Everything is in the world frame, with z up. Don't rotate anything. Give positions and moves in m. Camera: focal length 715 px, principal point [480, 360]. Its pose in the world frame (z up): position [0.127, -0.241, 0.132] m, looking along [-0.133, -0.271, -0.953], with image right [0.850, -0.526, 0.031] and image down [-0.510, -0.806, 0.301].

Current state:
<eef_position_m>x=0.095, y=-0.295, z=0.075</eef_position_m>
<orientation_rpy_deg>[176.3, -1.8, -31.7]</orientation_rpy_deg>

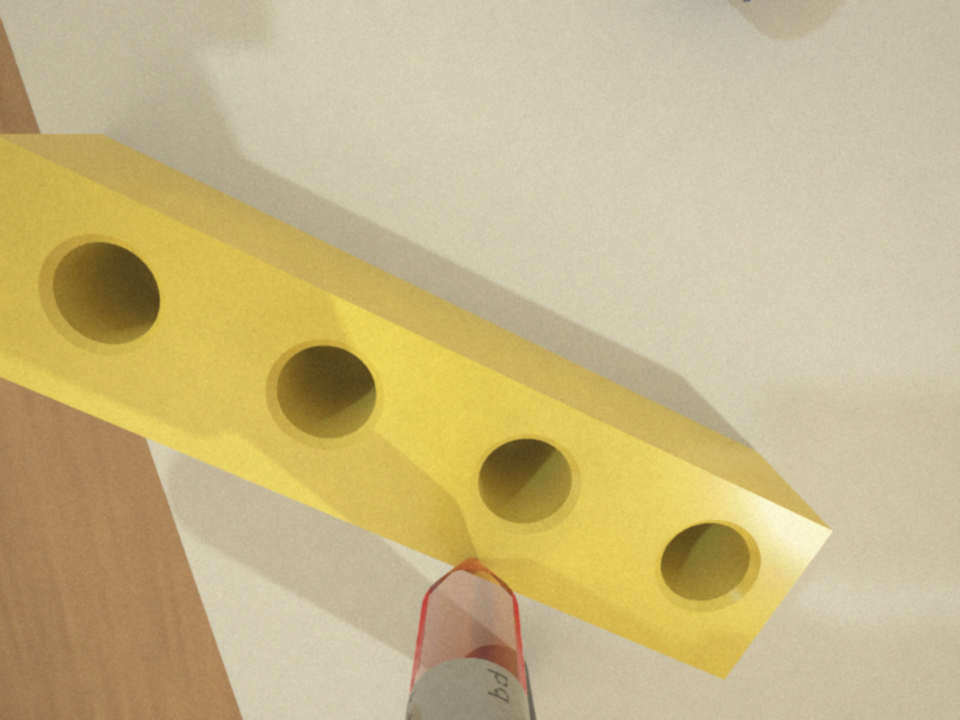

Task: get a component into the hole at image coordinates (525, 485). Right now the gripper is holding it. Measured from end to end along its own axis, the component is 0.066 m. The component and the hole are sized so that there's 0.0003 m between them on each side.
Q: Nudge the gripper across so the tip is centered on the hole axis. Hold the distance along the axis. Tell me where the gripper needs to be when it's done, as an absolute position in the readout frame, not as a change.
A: x=0.110, y=-0.287, z=0.075

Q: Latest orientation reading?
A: [176.3, -1.8, -31.7]
